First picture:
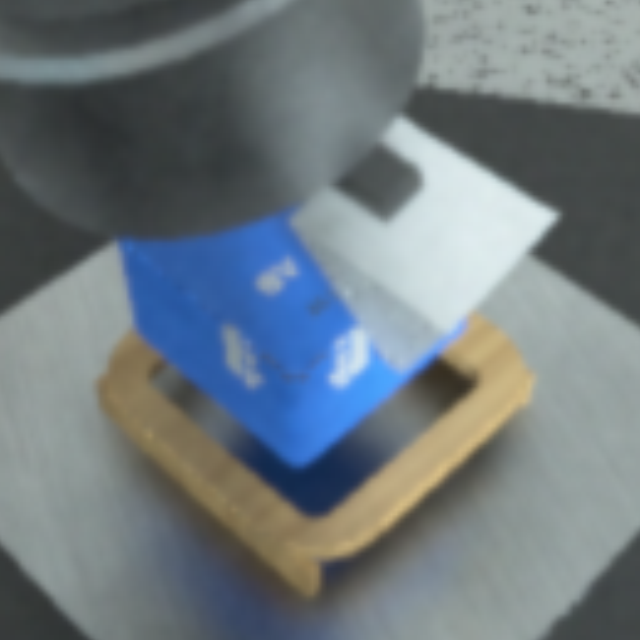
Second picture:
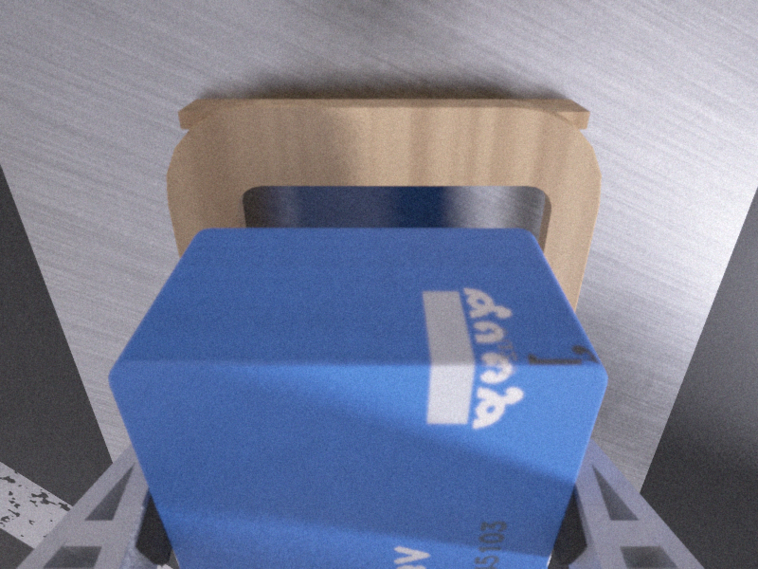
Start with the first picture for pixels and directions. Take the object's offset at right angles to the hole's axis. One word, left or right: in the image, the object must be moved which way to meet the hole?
right

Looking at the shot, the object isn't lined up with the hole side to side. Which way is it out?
Left

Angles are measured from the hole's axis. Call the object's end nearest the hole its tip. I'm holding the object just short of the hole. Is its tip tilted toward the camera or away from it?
Away from the camera.

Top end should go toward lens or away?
away

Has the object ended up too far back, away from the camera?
Yes

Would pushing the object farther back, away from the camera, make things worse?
Yes

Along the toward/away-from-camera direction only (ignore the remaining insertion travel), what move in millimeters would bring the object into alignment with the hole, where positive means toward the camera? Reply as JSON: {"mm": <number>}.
{"mm": 4}

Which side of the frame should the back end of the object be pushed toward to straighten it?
Right
